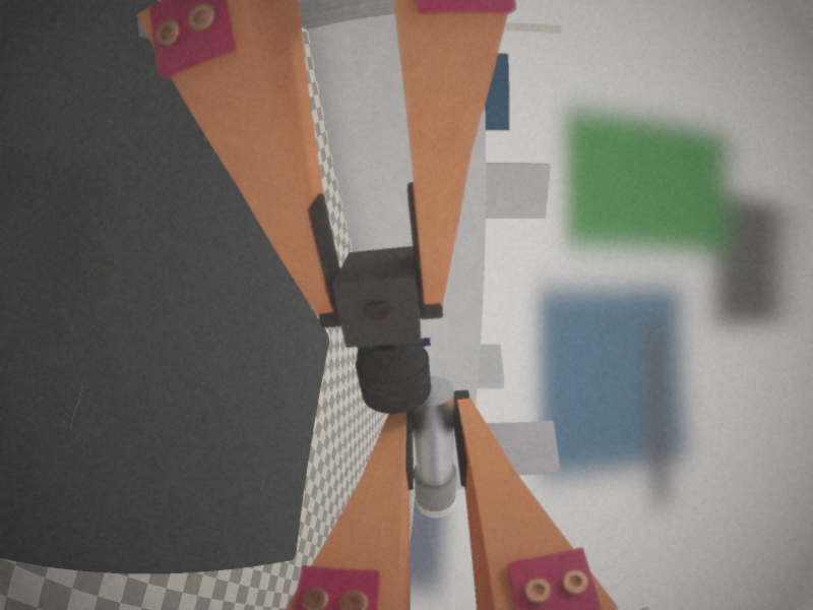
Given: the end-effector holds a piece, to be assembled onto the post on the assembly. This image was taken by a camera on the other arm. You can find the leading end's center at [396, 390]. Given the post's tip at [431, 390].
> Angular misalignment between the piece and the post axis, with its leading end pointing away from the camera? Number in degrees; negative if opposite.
-2
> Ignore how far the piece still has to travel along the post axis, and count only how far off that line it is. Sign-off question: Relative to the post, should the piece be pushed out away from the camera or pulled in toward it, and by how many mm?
In toward the camera, 0.9 mm
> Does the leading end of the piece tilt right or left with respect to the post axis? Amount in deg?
1° right
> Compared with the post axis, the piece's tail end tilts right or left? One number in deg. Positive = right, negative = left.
-1
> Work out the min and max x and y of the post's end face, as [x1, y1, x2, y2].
[409, 375, 453, 405]
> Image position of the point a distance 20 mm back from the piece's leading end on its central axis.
[389, 342]
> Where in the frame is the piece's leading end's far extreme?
[395, 369]
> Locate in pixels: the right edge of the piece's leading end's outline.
[431, 386]
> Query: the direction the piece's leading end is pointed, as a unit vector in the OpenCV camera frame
[0.10, 0.89, 0.45]
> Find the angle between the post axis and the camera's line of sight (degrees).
48
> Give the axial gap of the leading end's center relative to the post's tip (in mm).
0.6
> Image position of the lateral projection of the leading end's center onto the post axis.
[431, 388]
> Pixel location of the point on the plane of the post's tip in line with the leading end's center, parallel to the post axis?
[396, 391]
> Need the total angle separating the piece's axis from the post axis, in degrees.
2
